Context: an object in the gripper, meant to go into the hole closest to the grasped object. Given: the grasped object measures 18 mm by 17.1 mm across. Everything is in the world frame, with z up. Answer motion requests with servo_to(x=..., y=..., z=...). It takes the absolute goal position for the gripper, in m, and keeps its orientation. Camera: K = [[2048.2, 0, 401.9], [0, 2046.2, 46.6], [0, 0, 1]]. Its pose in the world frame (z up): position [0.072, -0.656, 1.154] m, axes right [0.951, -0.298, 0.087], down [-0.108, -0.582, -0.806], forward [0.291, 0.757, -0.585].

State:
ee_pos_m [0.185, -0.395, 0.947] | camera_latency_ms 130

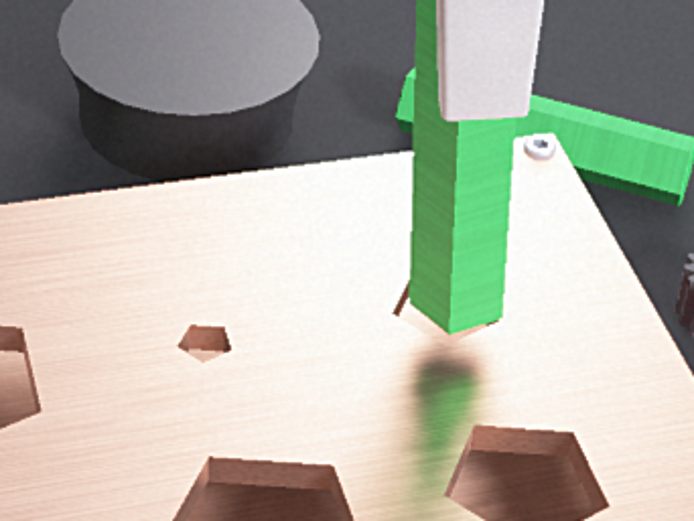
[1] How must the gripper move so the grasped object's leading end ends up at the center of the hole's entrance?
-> servo_to(x=0.185, y=-0.389, z=0.940)
